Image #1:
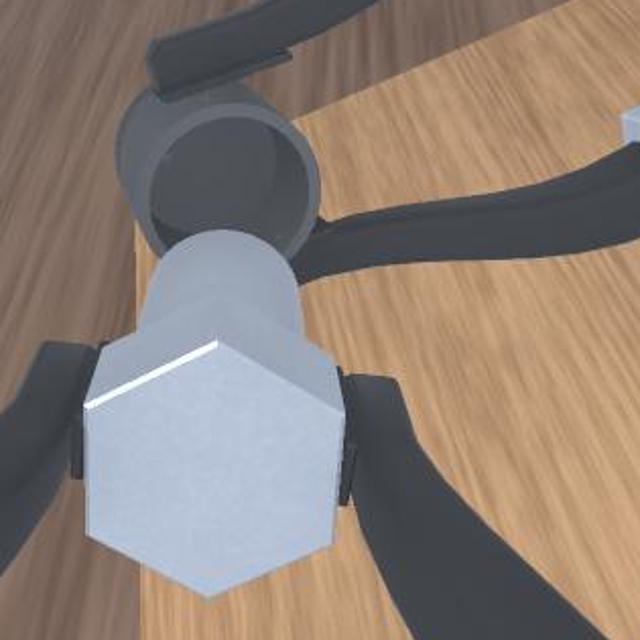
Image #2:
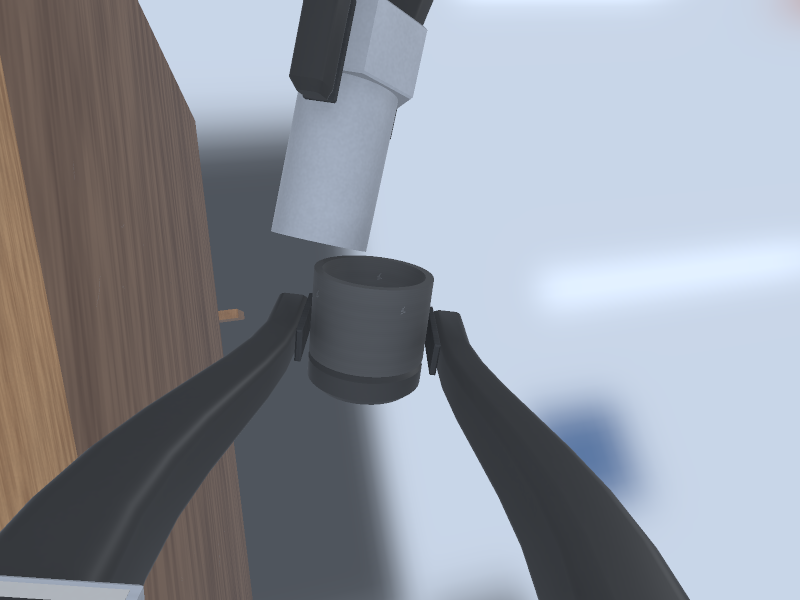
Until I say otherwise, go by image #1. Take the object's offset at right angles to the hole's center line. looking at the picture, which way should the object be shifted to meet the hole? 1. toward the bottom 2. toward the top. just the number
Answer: 2
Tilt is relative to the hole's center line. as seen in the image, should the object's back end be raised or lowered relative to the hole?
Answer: it should be lowered.
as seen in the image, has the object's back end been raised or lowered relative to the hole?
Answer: it's been raised.
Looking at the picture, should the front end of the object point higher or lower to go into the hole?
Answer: higher
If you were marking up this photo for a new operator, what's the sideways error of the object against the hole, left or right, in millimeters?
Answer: Left, 2 mm
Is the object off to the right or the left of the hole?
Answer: It's off to the left.
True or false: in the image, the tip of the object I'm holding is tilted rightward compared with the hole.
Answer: True
